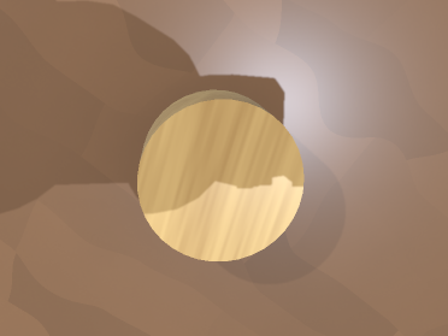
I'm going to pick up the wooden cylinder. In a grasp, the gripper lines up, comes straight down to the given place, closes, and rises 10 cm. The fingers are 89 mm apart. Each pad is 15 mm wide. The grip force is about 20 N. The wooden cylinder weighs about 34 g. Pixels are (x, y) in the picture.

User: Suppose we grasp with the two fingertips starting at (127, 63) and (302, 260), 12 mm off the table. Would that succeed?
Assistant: Yes
